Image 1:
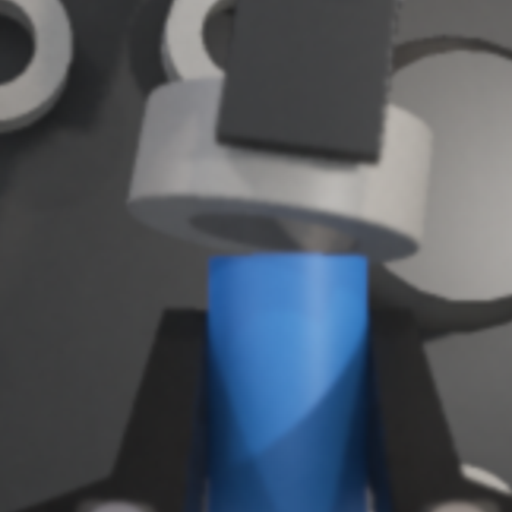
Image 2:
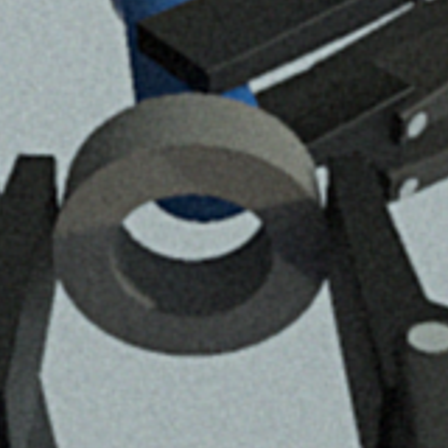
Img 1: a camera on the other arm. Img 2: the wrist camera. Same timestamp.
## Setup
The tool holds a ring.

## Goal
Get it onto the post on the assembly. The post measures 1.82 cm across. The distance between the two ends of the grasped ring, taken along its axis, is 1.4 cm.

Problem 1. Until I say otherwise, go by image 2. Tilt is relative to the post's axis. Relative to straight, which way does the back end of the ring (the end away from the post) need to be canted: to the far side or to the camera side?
Far side

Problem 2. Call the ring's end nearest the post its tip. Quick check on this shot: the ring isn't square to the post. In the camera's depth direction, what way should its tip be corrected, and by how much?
Toward the camera, 9°

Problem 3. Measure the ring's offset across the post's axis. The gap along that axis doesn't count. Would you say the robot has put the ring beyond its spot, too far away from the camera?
Yes

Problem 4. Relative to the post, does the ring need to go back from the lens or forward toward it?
Forward toward the lens, 1 mm.

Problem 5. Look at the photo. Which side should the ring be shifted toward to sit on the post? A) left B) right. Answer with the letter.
B

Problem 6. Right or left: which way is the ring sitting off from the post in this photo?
left

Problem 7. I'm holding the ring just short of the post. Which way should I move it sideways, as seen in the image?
Right.

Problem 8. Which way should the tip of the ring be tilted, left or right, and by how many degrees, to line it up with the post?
Left, 6 degrees
